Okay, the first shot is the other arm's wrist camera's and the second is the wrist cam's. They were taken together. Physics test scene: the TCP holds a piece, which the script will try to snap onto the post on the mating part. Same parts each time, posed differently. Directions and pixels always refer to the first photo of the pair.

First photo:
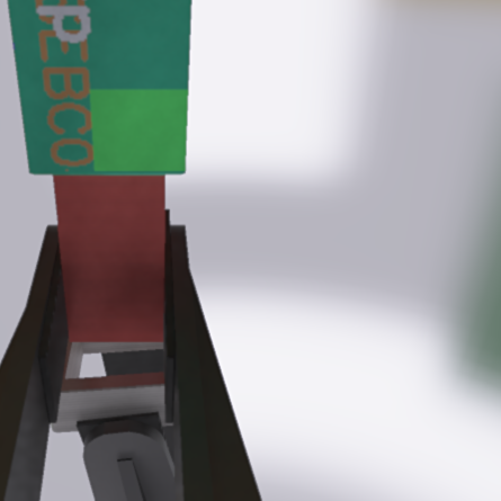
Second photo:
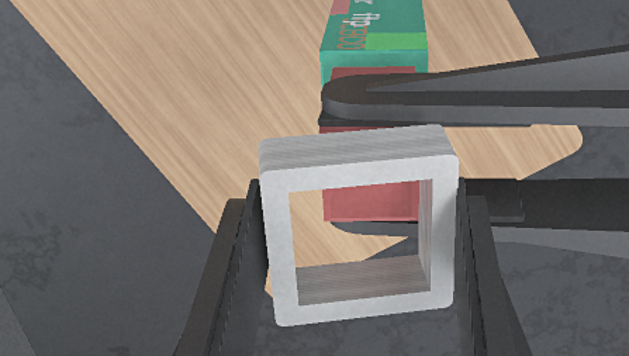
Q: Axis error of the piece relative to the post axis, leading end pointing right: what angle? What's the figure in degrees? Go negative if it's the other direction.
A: -4.6
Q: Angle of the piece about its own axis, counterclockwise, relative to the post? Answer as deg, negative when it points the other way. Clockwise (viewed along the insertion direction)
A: 0.0
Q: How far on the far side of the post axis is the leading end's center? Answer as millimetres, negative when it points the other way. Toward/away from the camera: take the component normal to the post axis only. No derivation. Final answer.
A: 2
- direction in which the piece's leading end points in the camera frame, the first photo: [-0.09, -0.90, -0.43]

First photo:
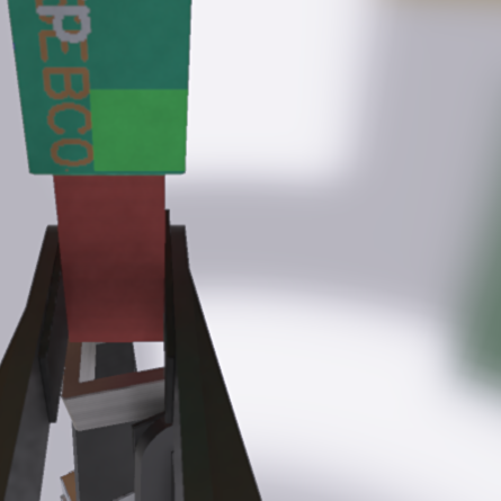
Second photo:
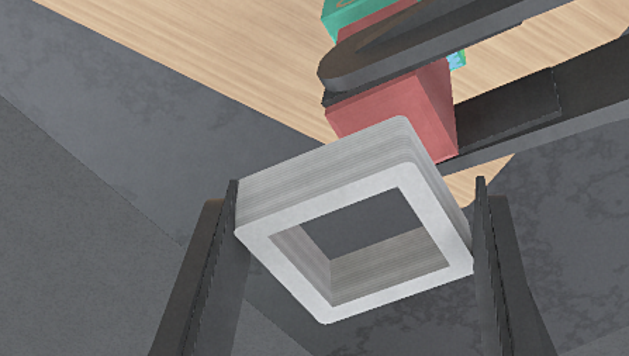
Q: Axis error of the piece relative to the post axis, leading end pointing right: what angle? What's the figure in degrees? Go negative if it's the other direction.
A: -12.8
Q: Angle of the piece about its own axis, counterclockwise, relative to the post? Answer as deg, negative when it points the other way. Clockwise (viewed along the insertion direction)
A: -2.4
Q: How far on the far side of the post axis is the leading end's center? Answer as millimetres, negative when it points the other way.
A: 7
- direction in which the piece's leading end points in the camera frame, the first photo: [-0.22, -0.81, -0.55]

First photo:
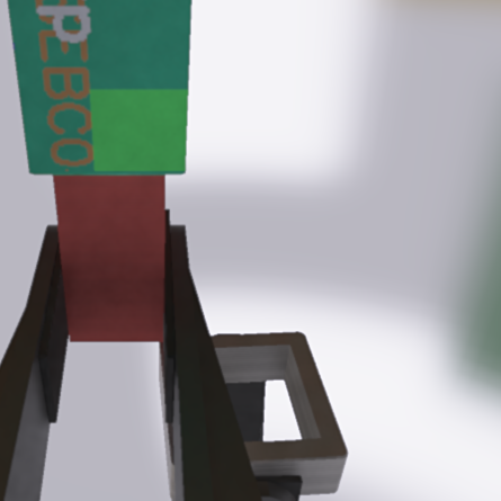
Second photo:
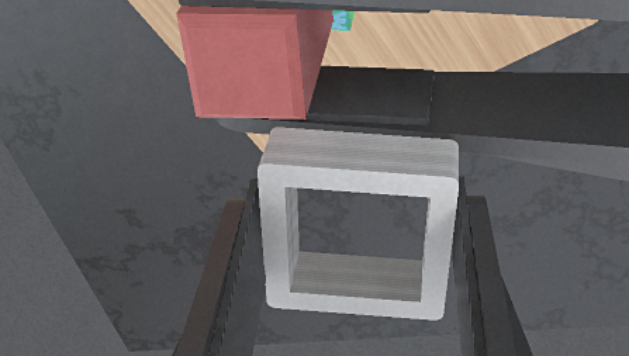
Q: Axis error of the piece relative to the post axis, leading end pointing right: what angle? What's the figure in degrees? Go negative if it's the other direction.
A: 0.0
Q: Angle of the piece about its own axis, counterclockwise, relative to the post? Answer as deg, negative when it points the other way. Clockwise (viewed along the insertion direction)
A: -3.5
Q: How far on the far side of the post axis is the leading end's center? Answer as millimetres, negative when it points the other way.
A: -16
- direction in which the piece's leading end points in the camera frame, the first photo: [0.00, -0.82, -0.58]

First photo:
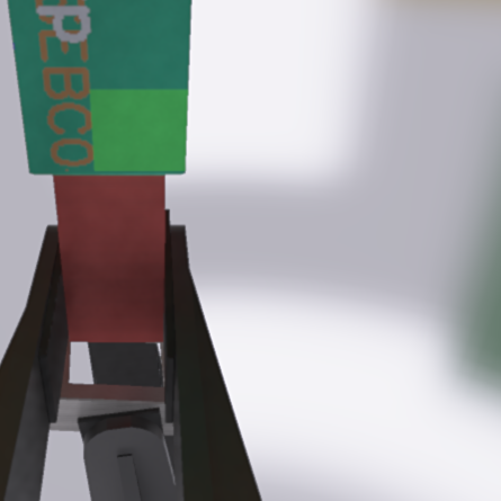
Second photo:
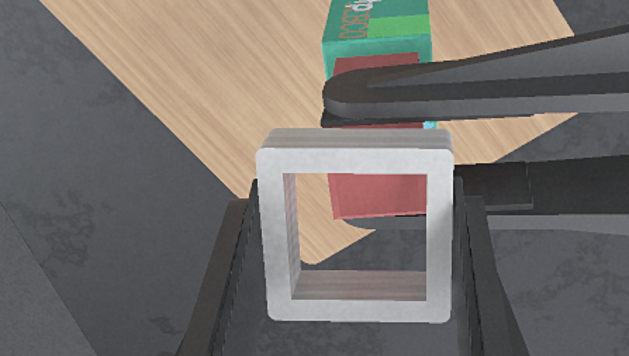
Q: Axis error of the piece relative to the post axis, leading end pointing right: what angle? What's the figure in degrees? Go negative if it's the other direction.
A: 8.8
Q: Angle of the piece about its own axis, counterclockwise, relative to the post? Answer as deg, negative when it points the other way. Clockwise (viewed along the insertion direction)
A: -4.0
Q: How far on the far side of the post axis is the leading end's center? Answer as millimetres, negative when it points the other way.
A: 2
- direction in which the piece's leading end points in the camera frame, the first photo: [0.16, -0.79, -0.59]

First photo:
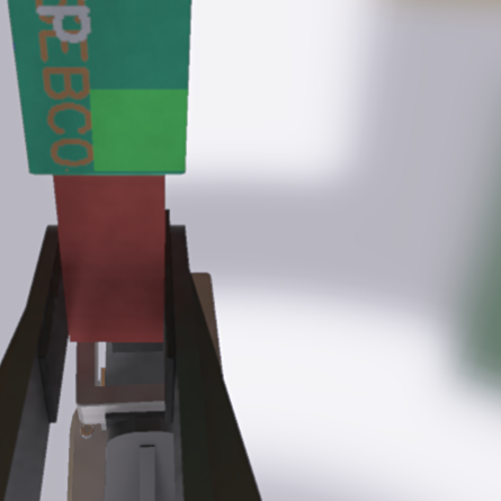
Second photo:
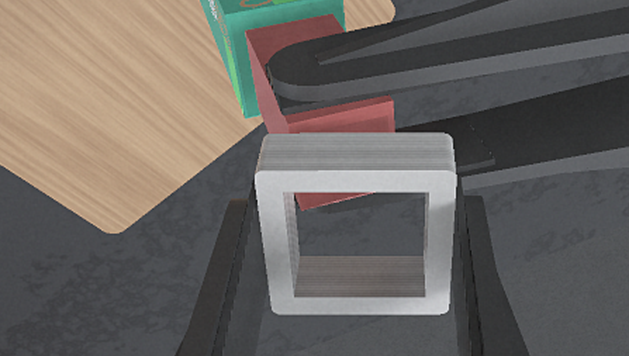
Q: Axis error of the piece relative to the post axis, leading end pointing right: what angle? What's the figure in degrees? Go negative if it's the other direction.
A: -0.2
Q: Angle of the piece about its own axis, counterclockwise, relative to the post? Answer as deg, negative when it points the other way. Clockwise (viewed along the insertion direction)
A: -2.9
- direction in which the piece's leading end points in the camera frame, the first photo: [0.01, -0.58, -0.81]

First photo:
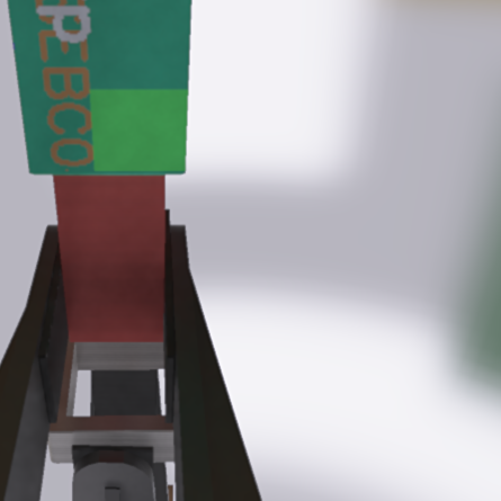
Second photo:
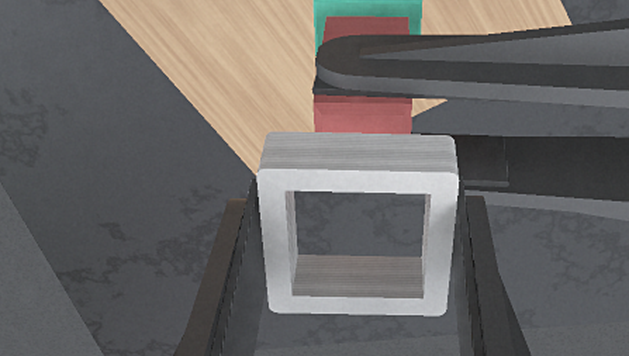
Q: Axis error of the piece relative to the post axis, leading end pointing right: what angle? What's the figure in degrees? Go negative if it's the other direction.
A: 0.0
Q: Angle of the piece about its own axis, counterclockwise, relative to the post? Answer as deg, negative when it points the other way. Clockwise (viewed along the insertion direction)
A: -0.8
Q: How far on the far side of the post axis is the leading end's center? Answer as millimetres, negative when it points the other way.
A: 0
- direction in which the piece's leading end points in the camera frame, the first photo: [0.00, -0.82, -0.58]
